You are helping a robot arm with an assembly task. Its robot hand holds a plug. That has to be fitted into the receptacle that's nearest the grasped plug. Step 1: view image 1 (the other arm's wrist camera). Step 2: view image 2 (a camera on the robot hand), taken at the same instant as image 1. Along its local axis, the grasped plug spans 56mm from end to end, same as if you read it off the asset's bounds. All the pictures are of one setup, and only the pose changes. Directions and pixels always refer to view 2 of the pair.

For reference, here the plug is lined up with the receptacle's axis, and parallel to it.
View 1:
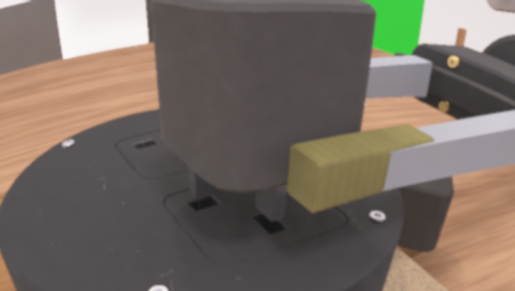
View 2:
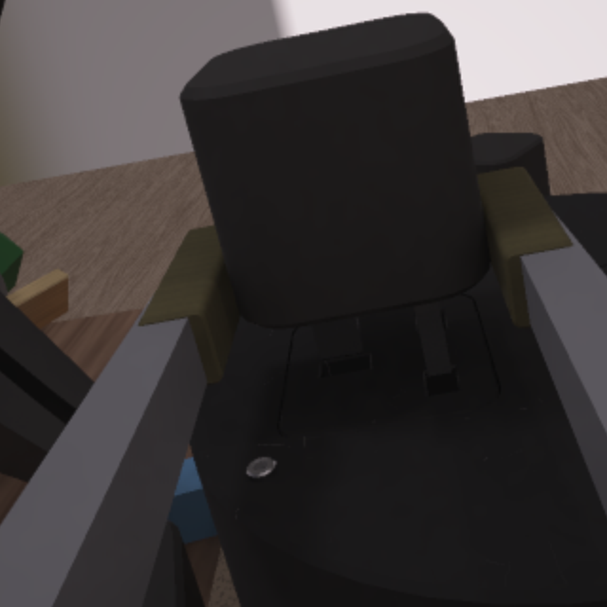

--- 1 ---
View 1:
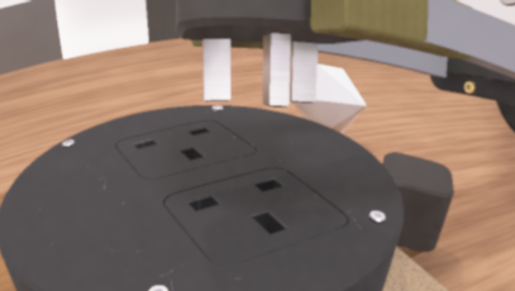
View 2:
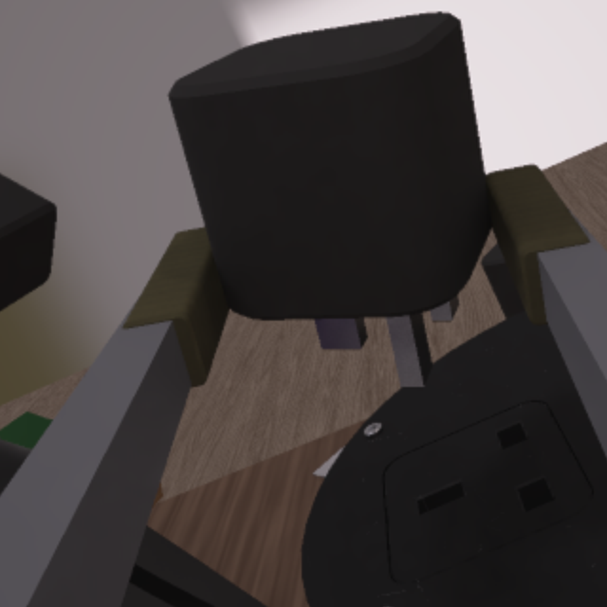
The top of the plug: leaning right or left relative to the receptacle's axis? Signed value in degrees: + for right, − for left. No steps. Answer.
+12

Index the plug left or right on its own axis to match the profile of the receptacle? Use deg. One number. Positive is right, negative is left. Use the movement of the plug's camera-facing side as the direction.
+22

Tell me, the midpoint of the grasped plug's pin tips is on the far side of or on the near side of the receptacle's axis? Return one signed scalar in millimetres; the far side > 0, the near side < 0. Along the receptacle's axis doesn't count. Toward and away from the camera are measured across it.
+0.8
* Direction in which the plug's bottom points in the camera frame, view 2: [0.20, 0.92, 0.33]
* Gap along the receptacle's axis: 32.3 mm
